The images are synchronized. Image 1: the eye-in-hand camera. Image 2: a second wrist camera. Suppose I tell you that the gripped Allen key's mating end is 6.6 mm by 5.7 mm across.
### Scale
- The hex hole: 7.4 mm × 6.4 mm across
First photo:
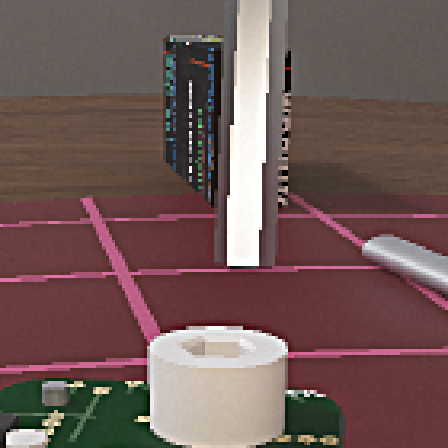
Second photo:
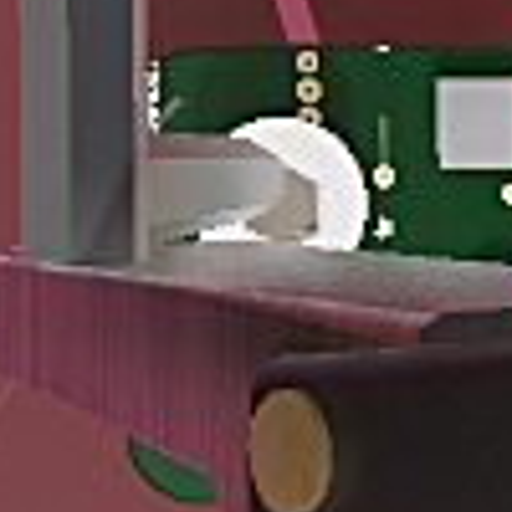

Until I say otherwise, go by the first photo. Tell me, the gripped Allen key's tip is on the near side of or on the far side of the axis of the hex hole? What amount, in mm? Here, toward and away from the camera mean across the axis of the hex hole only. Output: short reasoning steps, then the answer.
Tip at (244, 267), hex hole at (218, 346)
Gap along the axis ≈ 8.1 mm
Pushed straight in, it lands at (242, 339)
Its miss has a component of 7.4 px to the far side
Scale that way ≈ 2.75 px/mm
Offset = 7.4 / 2.75 = 2.7 mm
=> Far side, 2.7 mm
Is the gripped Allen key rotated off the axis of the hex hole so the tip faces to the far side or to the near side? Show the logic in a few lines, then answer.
If it were straight, the gripped Allen key would be seen about 77° from end-on
It's seen about 86° from end-on
Its rear end leans 86 - 77 = 9° to the far side, so its tip points to the near side
=> Near side
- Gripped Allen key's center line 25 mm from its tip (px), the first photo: (254, 35)
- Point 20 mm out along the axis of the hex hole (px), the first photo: (221, 160)
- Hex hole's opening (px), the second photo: (280, 205)
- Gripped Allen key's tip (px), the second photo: (249, 179)
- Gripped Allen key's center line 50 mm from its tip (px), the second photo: (119, 190)
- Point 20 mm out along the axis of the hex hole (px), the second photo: (292, 214)
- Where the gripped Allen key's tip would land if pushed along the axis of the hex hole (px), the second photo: (246, 177)
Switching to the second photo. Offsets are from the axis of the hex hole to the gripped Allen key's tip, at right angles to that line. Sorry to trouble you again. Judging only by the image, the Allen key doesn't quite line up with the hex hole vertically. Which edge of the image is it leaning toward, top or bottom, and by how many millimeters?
Top, 2.3 mm
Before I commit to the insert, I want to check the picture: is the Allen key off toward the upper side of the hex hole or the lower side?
It's off toward the upper side in the picture.
